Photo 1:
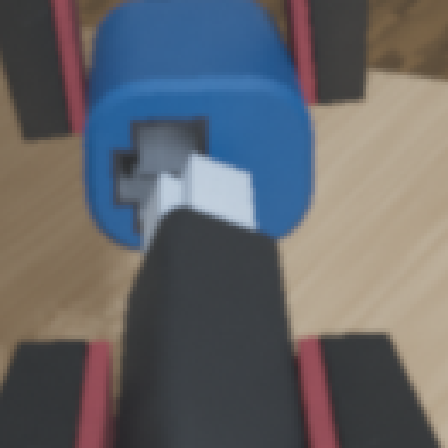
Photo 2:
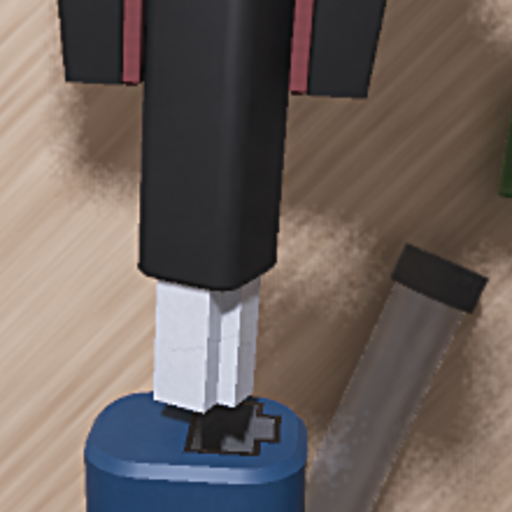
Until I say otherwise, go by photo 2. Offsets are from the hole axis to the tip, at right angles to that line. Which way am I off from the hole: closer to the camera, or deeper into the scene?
Deeper into the scene.
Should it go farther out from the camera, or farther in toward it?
Farther in toward the camera, 3 mm.
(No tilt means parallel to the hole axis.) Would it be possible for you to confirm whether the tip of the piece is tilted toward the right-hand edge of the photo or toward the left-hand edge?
It is tilted toward the left-hand edge.
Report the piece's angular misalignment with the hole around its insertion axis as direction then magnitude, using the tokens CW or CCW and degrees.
CW 23
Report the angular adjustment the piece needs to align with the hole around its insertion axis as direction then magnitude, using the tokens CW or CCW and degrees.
CCW 23
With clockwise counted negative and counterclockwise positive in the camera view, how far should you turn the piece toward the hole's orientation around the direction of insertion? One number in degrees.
+23°
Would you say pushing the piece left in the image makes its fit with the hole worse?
Yes
